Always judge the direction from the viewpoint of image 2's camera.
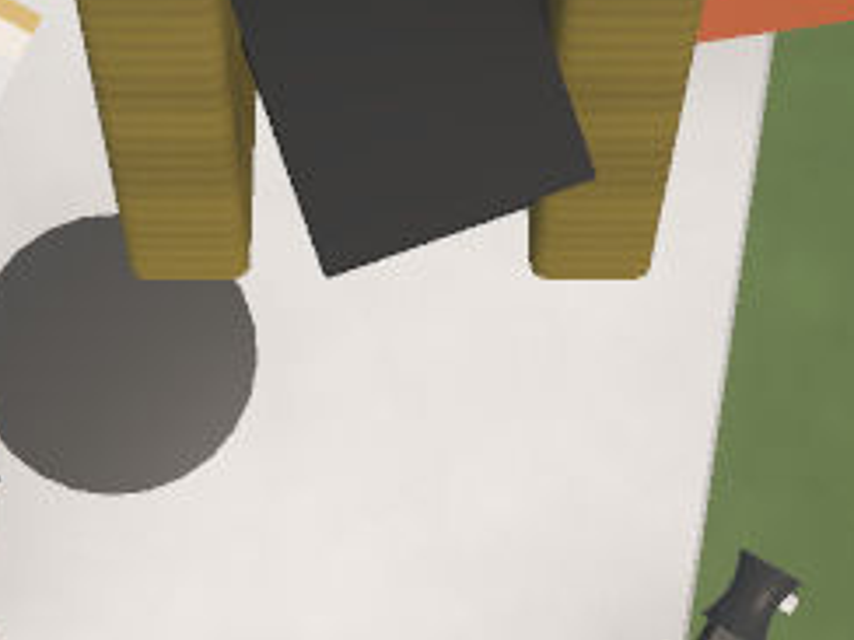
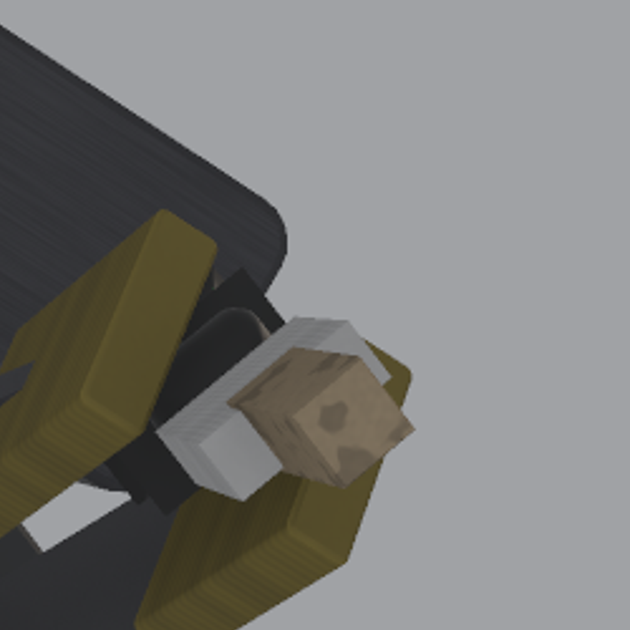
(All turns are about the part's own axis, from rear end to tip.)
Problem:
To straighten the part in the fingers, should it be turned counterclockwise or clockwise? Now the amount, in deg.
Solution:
20 deg counterclockwise

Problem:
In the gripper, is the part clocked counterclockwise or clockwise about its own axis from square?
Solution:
clockwise
